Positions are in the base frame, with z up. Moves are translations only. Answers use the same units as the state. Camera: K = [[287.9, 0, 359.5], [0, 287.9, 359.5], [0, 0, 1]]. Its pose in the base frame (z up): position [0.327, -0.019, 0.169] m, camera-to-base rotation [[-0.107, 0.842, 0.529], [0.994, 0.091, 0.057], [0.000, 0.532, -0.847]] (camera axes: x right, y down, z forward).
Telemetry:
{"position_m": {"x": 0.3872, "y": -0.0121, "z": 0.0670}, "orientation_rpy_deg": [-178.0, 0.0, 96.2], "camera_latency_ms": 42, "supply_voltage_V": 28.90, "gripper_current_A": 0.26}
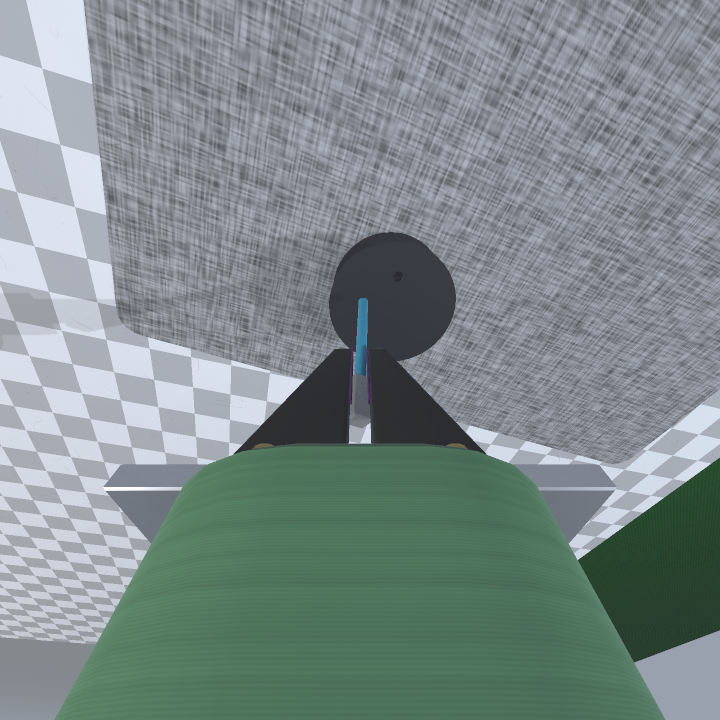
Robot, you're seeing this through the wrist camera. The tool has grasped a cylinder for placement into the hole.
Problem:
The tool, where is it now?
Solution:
{"x": 0.3872, "y": -0.0121, "z": 0.0670}
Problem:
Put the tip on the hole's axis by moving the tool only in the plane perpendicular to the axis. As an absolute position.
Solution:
{"x": 0.3756, "y": 0.0037, "z": 0.0670}
